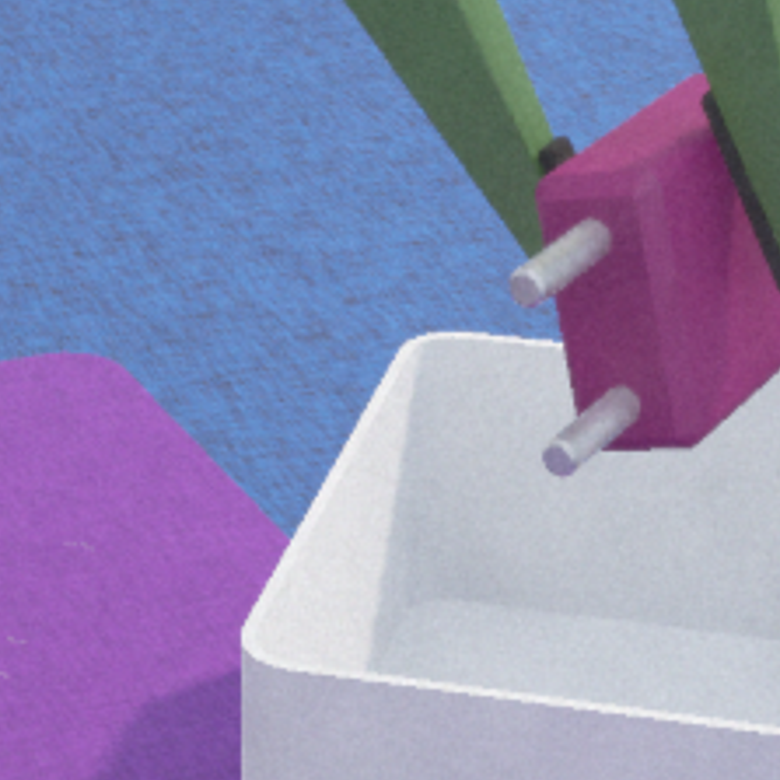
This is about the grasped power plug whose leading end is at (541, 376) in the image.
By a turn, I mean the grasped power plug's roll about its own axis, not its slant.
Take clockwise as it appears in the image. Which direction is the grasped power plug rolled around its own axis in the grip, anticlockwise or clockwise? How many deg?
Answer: 13° clockwise
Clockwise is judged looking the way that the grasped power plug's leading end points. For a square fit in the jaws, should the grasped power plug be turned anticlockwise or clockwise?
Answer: clockwise
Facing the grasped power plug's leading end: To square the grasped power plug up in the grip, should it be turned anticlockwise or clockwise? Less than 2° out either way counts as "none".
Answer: anticlockwise
